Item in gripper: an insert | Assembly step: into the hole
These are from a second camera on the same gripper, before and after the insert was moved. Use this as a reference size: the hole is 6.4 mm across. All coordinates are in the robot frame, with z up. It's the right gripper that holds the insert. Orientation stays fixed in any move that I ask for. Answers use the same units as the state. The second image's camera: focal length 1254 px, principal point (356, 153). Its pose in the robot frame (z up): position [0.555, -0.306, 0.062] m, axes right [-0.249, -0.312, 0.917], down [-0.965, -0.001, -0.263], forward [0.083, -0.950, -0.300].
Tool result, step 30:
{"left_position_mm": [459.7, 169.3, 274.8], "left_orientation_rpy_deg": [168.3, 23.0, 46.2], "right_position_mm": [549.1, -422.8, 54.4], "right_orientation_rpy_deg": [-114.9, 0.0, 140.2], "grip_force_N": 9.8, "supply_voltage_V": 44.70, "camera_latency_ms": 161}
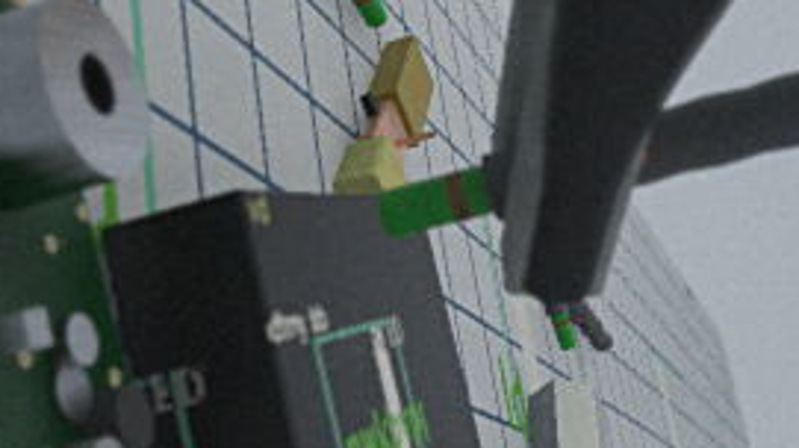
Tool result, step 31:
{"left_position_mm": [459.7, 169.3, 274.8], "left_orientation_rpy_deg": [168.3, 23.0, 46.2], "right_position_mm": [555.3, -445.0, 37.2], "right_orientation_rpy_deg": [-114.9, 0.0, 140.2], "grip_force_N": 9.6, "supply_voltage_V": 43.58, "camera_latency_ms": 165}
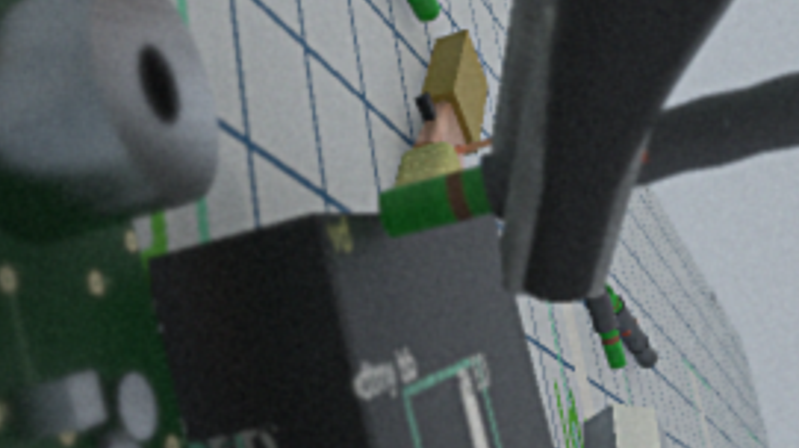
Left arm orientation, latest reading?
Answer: [168.3, 23.0, 46.2]
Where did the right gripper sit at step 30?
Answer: [549.1, -422.8, 54.4]
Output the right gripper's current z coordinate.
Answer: 37.2 mm
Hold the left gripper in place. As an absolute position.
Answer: [459.7, 169.3, 274.8]
